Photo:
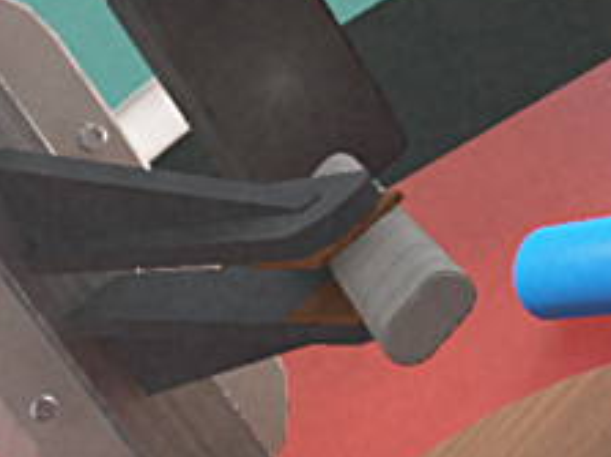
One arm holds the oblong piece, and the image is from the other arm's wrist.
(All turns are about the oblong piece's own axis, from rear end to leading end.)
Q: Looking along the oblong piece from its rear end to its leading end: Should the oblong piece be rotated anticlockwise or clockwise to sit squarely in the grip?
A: Anticlockwise
